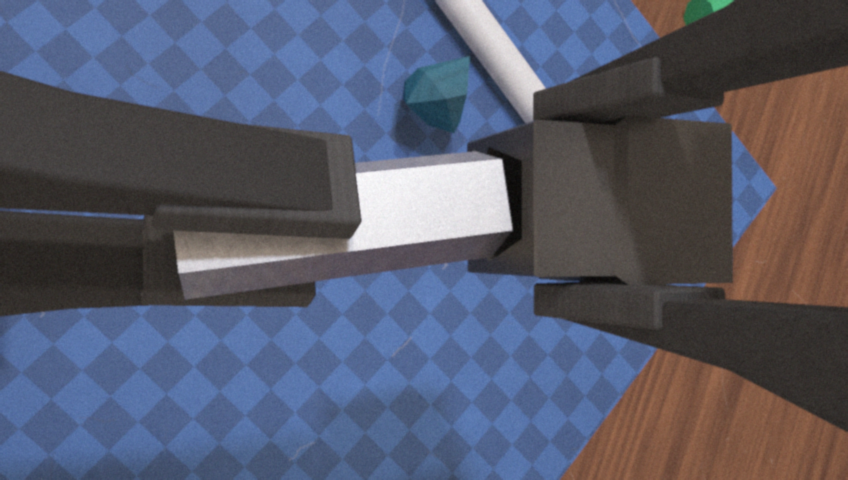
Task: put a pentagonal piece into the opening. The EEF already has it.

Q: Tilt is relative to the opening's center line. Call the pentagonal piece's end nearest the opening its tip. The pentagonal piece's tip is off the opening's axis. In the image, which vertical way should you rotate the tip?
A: Down
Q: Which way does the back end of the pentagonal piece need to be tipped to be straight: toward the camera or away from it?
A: The back end needs to be tipped toward the camera.
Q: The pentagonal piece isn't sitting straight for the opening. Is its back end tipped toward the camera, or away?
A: Away
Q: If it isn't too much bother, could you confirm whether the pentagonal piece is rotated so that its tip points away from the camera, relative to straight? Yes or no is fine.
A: No
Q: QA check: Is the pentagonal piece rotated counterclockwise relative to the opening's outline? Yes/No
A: Yes
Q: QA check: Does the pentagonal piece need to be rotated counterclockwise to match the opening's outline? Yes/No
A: No
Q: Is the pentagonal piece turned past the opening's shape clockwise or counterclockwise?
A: counterclockwise
